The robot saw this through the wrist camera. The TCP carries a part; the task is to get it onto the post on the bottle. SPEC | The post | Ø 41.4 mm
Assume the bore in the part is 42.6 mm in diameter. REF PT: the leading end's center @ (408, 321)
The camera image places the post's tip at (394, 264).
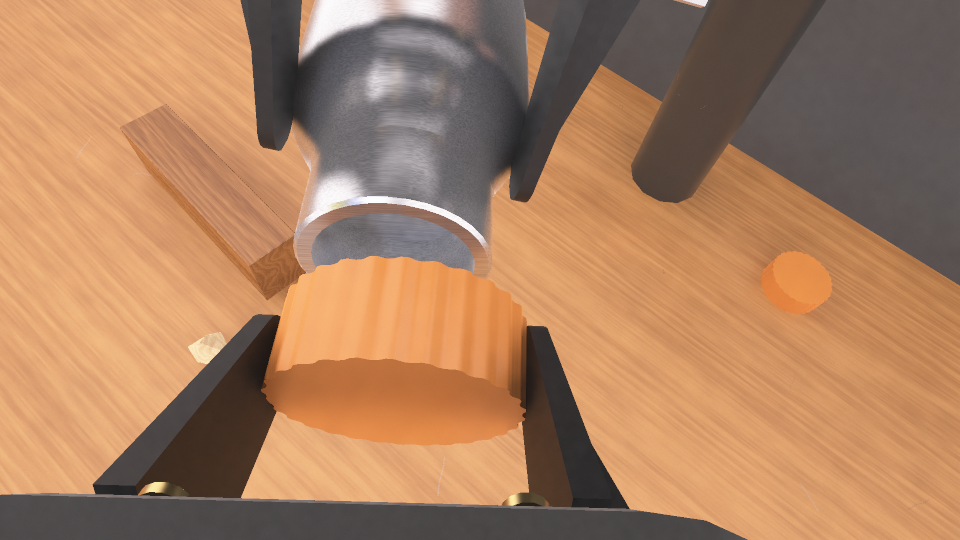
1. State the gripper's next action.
Move the part 4.0 mm left and 1.5 mm away from the camera. Then guide it straight on.
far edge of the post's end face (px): (390, 309)
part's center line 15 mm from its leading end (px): (398, 395)
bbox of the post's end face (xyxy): [296, 203, 488, 310]
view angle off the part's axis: 63.6°
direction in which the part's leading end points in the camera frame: [0.05, -0.84, 0.54]
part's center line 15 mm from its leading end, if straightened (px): (400, 395)
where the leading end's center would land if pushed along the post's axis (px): (413, 262)
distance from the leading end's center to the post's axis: 4.3 mm
